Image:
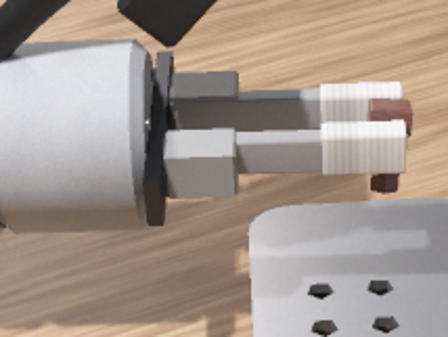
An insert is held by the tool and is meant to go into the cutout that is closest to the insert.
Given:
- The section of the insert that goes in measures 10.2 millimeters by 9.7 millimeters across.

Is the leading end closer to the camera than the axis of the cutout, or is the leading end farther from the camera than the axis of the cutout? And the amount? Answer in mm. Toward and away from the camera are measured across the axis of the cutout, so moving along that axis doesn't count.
Closer, 1.0 mm

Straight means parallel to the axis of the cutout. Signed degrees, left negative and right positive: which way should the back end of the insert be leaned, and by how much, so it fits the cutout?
-5°

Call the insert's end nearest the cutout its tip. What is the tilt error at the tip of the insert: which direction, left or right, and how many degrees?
Left, 5°

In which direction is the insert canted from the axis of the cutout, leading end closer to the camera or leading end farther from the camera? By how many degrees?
Closer, 16 degrees

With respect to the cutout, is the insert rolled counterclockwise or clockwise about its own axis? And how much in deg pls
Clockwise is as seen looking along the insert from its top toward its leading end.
Hard to tell from this view: somewhere between 11 degrees clockwise and 20 degrees counterclockwise. I'd look again from closer, or from another side.

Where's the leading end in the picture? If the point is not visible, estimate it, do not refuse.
[383, 189]

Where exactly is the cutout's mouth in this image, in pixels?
[380, 287]

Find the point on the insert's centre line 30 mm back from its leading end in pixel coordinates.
[390, 109]

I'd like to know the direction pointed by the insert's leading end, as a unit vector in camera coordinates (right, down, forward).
[-0.06, 0.90, 0.43]

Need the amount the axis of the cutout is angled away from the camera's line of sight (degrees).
53 degrees

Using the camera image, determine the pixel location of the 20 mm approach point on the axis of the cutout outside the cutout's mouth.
[379, 245]

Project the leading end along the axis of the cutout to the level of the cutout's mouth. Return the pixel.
[384, 289]

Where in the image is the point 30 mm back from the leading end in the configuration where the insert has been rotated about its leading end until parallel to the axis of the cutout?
[383, 118]
